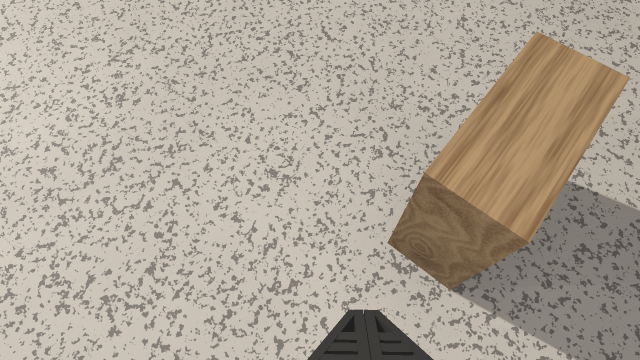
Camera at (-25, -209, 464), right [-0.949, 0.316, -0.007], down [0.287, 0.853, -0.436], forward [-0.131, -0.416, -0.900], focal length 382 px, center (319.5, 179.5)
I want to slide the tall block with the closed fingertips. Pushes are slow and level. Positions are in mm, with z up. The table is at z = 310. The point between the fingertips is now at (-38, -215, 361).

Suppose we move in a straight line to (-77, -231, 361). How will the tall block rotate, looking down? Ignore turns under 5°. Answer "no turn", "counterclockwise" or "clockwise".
no turn
